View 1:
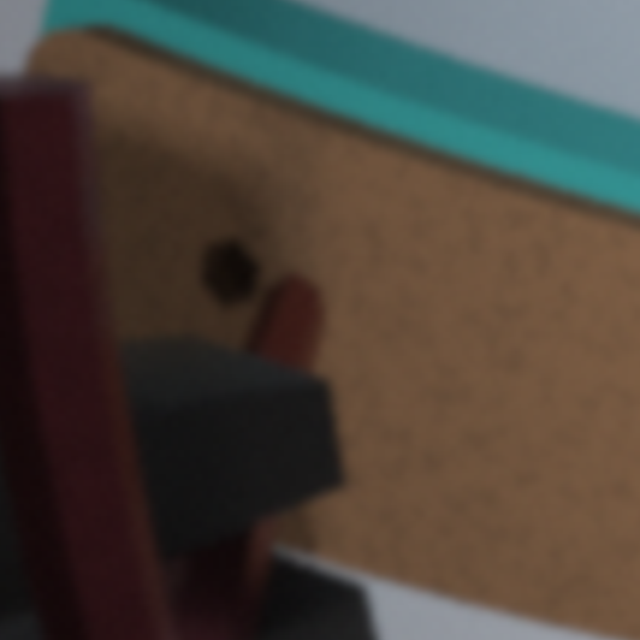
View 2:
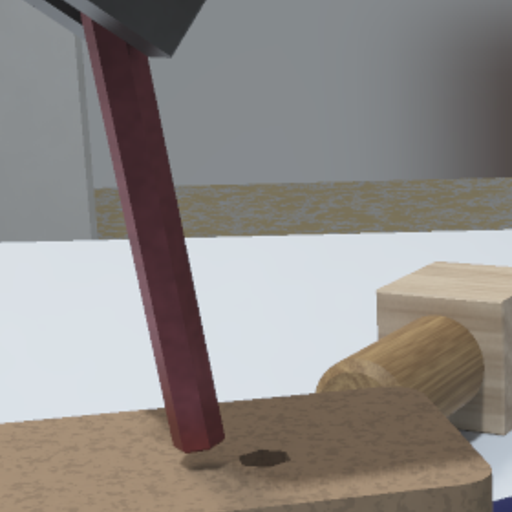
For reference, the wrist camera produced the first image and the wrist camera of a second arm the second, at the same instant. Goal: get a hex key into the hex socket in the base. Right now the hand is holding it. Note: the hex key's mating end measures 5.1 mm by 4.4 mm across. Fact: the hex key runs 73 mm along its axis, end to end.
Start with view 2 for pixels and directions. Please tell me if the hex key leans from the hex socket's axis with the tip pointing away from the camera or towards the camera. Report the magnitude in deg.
1 deg away
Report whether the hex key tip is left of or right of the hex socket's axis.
Left
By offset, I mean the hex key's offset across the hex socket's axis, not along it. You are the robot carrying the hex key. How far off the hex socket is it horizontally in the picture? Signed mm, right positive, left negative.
-6.1 mm
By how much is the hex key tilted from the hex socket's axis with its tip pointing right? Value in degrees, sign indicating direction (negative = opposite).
8
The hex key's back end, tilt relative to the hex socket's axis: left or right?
Left
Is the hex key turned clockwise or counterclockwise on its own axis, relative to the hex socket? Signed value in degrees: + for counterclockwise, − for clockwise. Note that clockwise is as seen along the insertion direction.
17
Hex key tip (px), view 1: (296, 304)
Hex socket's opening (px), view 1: (229, 273)
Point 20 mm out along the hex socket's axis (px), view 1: (153, 332)
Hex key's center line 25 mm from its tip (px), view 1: (261, 410)
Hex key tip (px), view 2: (199, 445)
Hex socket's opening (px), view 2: (264, 458)
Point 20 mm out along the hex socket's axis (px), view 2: (253, 257)
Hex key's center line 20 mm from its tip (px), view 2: (157, 244)
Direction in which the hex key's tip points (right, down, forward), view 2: [0.15, 0.94, 0.30]
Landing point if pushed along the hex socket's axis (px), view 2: (201, 465)
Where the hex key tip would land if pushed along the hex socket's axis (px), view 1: (302, 298)
